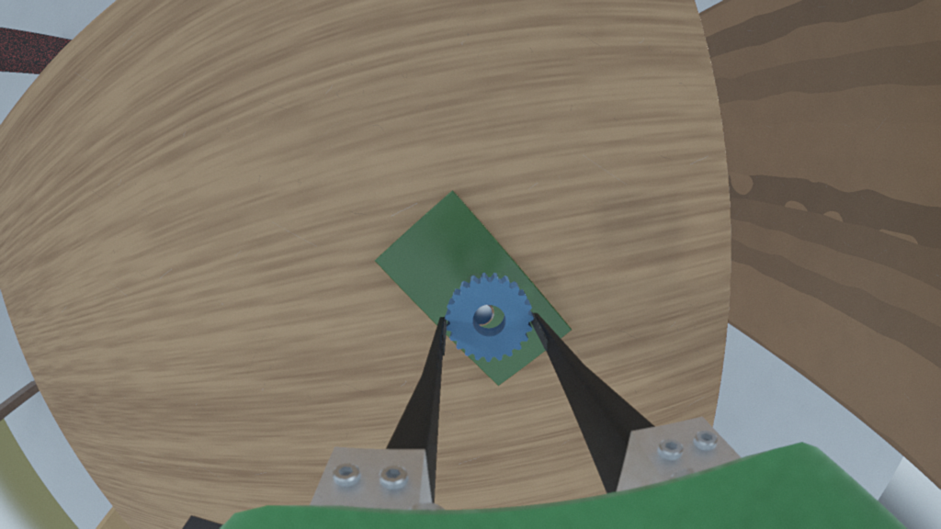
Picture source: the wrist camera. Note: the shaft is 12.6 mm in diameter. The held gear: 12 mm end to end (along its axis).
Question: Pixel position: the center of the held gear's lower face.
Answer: [488, 313]
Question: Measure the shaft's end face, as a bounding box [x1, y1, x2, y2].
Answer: [469, 303, 492, 324]
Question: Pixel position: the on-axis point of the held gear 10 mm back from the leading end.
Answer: [489, 319]
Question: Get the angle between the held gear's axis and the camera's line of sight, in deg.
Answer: 16
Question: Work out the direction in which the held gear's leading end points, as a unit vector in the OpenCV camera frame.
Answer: [0.04, -0.16, 0.99]
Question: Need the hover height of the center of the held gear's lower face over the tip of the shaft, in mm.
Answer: 2.6
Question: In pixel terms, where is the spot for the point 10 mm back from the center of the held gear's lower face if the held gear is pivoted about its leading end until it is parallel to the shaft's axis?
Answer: [490, 322]
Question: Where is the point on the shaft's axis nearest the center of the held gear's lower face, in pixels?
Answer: [481, 316]
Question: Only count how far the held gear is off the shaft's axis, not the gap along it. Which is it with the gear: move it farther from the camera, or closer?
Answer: Move it farther from the camera, 0.8 mm.
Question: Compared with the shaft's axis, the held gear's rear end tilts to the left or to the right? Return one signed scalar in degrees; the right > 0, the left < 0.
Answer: -3
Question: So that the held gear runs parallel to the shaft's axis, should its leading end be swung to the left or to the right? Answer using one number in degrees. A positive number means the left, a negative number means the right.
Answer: 3
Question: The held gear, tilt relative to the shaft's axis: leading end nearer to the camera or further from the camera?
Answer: Further
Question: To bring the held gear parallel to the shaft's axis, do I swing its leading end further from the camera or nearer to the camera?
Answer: Nearer
